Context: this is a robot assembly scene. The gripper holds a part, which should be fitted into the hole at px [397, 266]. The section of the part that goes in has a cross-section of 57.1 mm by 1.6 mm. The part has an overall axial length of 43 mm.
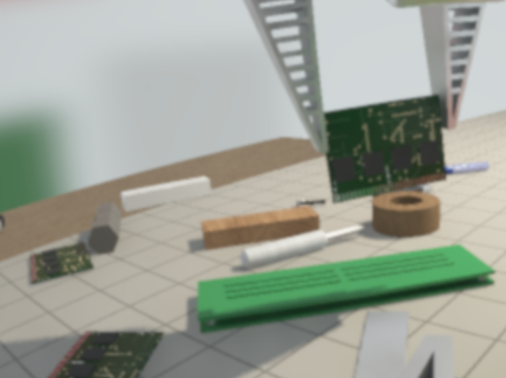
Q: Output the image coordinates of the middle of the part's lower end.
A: (391, 191)
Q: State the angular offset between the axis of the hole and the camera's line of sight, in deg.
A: 67°
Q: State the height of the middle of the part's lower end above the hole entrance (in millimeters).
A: 45 mm
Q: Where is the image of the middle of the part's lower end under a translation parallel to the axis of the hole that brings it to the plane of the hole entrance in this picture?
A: (393, 277)
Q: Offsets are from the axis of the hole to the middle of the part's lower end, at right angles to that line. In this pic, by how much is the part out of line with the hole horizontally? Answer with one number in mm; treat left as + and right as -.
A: +2 mm
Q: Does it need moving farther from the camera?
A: Yes.
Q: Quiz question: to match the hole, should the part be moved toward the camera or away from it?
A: Away from it
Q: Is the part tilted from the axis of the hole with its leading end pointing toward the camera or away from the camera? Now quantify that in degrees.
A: Away, 2°
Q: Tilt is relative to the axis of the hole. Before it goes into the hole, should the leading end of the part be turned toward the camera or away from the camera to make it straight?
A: toward
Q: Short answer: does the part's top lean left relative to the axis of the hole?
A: Yes
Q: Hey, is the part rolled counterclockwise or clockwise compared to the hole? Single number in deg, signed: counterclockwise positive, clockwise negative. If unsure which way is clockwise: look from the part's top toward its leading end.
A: 0
